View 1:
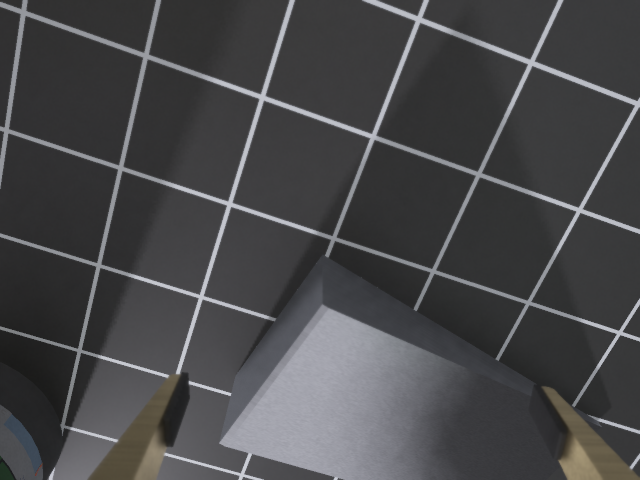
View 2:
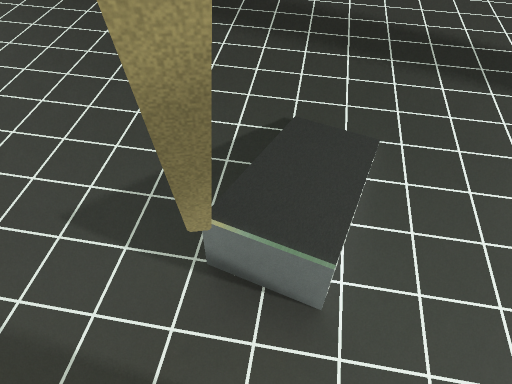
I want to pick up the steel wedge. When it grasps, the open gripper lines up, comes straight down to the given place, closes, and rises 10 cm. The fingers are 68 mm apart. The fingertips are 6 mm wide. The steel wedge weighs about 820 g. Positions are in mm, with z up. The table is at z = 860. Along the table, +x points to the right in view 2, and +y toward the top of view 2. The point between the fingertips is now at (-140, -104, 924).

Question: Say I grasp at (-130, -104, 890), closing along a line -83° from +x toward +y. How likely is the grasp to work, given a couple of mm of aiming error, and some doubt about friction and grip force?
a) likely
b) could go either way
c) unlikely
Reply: c
